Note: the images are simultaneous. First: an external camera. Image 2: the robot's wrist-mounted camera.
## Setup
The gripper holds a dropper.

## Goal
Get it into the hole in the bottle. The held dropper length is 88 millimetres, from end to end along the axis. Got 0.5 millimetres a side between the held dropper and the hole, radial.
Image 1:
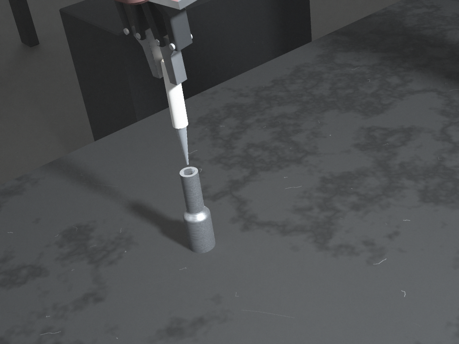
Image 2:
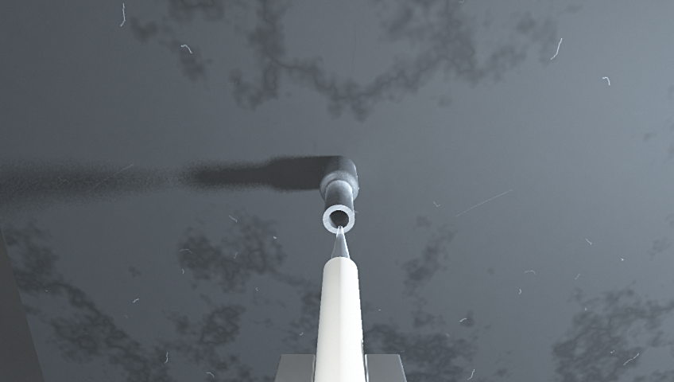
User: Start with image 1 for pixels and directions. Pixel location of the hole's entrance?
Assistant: (188, 171)
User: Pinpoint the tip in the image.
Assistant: (187, 164)
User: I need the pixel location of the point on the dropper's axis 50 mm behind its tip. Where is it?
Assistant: (177, 107)
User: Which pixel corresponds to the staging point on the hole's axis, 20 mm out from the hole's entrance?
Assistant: (184, 150)
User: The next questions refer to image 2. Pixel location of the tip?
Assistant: (340, 227)
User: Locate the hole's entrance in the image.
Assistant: (338, 219)
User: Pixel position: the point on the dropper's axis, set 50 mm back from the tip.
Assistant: (340, 298)
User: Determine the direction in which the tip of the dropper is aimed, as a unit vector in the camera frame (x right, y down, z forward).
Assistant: [0.00, -0.34, 0.94]
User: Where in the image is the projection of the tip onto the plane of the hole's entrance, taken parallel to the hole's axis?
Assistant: (340, 220)
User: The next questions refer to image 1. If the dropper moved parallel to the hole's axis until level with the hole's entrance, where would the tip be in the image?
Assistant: (189, 172)
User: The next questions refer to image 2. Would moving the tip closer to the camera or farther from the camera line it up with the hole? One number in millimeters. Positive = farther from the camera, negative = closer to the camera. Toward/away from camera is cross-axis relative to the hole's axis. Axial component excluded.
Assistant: 0
